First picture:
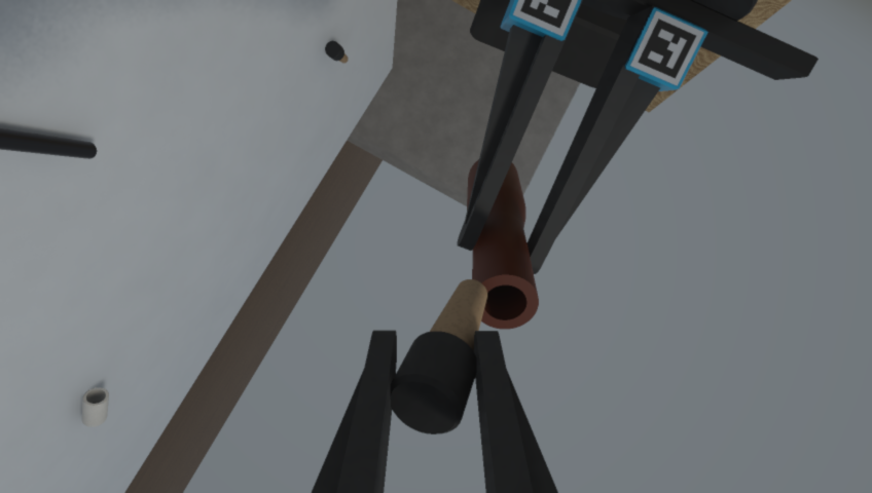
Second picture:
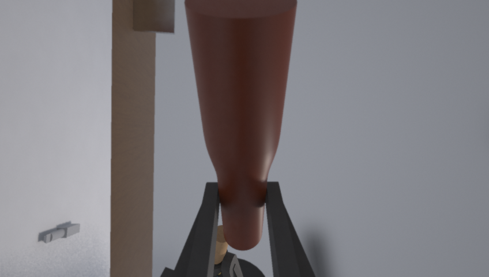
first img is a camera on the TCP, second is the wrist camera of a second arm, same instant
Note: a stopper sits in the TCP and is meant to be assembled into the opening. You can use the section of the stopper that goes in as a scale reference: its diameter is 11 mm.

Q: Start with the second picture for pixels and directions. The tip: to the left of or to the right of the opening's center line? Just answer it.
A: left
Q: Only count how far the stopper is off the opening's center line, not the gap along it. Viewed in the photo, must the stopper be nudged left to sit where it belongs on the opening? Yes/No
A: No
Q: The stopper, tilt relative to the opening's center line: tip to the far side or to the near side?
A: near side
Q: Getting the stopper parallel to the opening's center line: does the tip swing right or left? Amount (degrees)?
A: left, 12°
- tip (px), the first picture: (472,292)
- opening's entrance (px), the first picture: (505,303)
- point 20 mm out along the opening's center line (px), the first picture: (509,351)
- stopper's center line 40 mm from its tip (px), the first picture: (426,399)
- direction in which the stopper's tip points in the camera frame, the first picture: [0.29, -0.44, 0.85]
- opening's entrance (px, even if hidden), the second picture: (242,231)
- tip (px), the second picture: (221,233)
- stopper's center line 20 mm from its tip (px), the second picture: (216,249)
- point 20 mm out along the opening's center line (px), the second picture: (243,249)
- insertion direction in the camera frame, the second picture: [0.00, -0.73, -0.68]
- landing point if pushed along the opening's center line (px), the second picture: (221,232)
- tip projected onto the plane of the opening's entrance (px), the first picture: (472,290)
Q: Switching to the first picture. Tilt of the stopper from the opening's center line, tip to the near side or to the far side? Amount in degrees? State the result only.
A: far side, 2°
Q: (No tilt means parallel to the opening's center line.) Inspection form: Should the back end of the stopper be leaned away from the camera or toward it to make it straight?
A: The back end should be leaned 2° away from the camera.
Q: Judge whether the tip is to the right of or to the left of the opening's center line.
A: left
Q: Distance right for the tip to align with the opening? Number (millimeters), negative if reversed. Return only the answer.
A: 8.9
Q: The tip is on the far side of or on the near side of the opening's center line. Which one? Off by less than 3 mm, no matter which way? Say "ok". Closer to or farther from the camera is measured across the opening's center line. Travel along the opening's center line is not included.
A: near side
